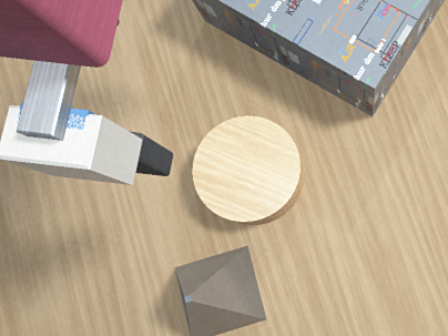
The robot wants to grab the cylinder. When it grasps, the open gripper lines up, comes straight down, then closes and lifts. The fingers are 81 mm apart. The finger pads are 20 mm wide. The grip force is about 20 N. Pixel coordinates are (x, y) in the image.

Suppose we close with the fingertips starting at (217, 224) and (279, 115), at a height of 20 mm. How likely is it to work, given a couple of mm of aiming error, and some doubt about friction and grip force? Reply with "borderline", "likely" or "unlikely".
likely
